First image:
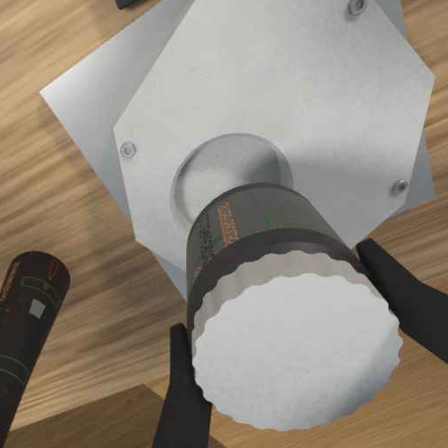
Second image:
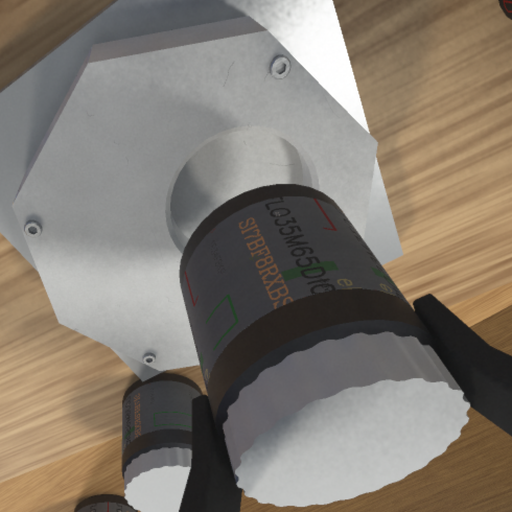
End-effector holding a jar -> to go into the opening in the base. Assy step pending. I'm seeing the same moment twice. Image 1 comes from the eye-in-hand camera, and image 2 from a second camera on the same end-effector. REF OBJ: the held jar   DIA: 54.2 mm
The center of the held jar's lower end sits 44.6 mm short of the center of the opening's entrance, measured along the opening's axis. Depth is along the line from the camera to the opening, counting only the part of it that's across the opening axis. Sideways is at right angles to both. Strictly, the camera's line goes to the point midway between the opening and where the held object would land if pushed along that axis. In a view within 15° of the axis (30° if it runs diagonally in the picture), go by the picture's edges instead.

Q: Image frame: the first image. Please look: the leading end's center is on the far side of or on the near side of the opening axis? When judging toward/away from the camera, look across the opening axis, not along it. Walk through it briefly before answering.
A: The first image: leading end at (253, 248), opening at (231, 197)
The second image: leading end at (262, 261), opening at (242, 208)
Let g be the gap along the axis, d the offset away from the first image's camera, and s the offset to the right in the first image
s ≈ 0.4 mm
In the first image it looks 22.3 mm out along the axis: 0.43 g + 0.9 d = 22.3
In the second image it looks 17.4 mm out along the axis: 0.46 g - 0.89 d + 0.01 s = 17.4
Solving: g = 44.6 mm, d = 3.5 mm
Answer: far side

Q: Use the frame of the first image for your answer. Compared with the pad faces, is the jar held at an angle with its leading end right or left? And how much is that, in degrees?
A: right, 1°

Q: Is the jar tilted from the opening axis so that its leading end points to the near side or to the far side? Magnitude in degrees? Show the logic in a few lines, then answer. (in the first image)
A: If it were straight, the jar would be seen about 33° from end-on
It's seen about 26° from end-on
Its rear end leans 33 - 26 = 7° to the near side, so its leading end points to the far side
Answer: far side, 7°

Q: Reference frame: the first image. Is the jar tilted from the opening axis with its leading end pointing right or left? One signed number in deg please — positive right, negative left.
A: 1
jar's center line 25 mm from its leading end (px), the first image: (263, 277)
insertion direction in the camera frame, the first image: [-0.02, -0.60, 0.80]
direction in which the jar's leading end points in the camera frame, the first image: [0.06, -0.52, 0.85]
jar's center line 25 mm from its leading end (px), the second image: (286, 314)
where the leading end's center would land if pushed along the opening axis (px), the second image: (237, 201)
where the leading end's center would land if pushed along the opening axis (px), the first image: (234, 203)
